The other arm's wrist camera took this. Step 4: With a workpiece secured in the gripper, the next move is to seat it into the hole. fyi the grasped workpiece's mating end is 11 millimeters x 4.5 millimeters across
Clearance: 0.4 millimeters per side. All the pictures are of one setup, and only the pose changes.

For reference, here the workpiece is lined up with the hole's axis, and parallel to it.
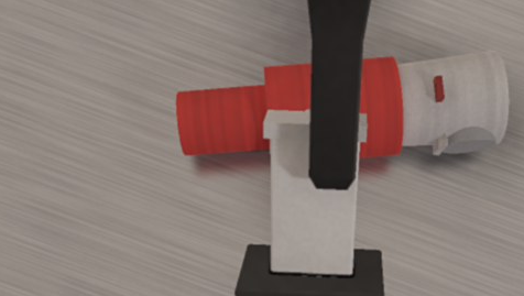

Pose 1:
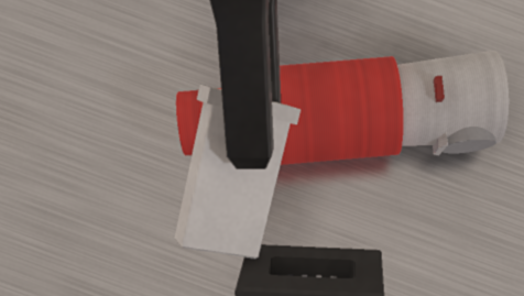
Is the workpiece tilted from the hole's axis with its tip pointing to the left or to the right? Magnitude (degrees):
Left, 14 deg
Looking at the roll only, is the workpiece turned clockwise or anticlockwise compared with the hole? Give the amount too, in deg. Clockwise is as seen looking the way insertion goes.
Anticlockwise, 24 deg
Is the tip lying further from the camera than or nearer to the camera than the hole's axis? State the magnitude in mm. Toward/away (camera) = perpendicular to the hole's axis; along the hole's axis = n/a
Further, 1.7 mm
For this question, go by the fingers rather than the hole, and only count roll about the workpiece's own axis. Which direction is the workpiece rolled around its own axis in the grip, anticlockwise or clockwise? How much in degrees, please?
Anticlockwise, 22 deg
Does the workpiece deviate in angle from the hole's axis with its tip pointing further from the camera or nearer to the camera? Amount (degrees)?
Nearer, 15 deg
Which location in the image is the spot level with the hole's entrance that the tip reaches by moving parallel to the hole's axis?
(216, 262)
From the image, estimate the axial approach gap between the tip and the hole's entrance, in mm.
2.0 mm

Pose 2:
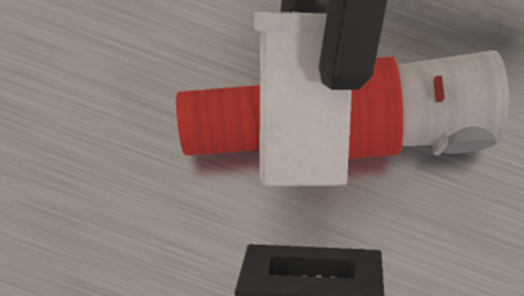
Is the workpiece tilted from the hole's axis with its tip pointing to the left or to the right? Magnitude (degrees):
0 deg
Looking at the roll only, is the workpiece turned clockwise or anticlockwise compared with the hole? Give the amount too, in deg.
Anticlockwise, 12 deg
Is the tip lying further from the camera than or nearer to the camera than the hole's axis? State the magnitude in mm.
Further, 1.3 mm
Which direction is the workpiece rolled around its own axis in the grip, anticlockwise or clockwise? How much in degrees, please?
Clockwise, 19 deg
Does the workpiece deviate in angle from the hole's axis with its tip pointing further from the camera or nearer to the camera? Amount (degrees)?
Nearer, 8 deg
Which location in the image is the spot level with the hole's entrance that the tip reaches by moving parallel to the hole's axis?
(301, 262)
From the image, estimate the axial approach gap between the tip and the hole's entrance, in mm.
12.0 mm

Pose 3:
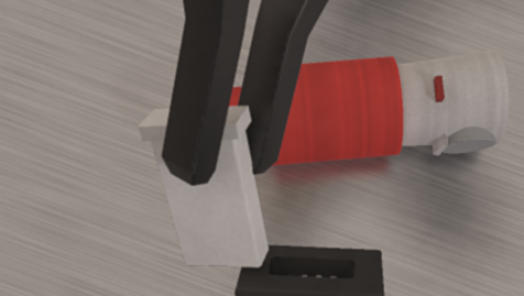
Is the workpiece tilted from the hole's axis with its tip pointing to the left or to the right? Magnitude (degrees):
Right, 9 deg
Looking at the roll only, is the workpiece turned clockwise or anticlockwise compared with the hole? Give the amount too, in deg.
Clockwise, 10 deg
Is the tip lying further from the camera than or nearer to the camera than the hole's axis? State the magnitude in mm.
Further, 0.8 mm
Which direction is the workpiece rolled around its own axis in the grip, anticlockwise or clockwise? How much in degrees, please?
Anticlockwise, 24 deg
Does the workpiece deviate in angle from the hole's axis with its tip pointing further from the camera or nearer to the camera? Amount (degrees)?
Further, 6 deg
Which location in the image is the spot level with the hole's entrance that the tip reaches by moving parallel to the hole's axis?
(227, 264)
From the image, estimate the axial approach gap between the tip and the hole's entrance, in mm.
1.1 mm

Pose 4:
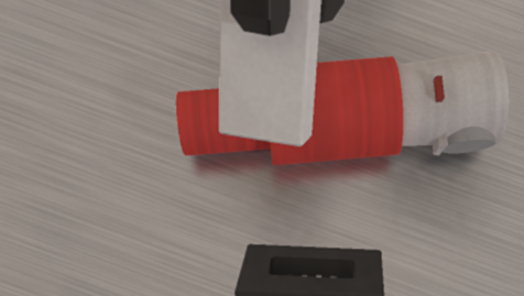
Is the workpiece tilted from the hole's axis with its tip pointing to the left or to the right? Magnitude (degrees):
Left, 3 deg
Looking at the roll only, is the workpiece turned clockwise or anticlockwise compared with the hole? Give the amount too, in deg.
Clockwise, 13 deg
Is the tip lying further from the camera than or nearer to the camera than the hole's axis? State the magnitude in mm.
Further, 0.6 mm
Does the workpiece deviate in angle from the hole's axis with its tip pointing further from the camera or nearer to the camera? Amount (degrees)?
0 deg
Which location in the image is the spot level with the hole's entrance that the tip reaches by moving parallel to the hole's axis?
(266, 264)
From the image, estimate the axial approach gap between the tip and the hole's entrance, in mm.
18.6 mm

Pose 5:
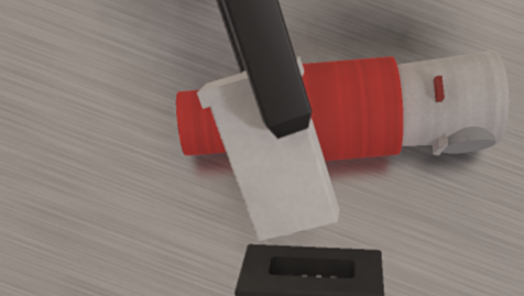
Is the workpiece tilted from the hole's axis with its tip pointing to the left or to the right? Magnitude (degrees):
Right, 18 deg
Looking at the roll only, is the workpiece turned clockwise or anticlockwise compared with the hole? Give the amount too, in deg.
Clockwise, 2 deg
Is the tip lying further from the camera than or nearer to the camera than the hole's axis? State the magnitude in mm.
0.0 mm
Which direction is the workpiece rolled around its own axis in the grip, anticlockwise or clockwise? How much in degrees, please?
Clockwise, 17 deg
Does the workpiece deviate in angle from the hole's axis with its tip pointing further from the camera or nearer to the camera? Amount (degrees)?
Nearer, 4 deg
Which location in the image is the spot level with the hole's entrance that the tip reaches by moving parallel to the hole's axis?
(299, 266)
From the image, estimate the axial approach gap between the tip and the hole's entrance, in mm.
6.1 mm

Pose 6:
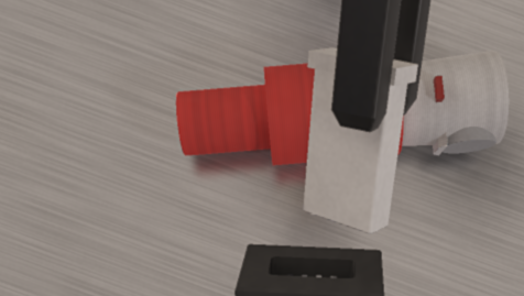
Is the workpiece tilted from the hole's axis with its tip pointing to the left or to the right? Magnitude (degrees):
Left, 3 deg
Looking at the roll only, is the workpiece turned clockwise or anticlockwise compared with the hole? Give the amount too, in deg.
Clockwise, 34 deg
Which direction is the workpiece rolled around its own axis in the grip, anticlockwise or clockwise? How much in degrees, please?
Clockwise, 10 deg
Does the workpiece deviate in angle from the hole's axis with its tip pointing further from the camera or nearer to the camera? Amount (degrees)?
Nearer, 4 deg
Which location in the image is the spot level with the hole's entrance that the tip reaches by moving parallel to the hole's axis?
(342, 268)
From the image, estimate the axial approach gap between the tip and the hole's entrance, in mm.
7.5 mm

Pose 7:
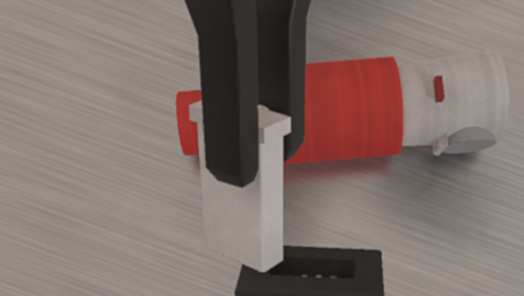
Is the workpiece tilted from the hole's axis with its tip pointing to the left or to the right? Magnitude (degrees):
0 deg
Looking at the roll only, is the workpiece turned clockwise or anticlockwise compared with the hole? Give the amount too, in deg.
Clockwise, 34 deg
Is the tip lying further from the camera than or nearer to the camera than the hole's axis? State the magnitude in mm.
Further, 3.0 mm
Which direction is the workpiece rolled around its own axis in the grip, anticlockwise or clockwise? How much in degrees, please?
Clockwise, 6 deg
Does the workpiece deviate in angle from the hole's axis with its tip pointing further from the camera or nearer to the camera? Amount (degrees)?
Further, 3 deg
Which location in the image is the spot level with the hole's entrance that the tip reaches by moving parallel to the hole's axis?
(243, 256)
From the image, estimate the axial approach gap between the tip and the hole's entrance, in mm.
0.4 mm
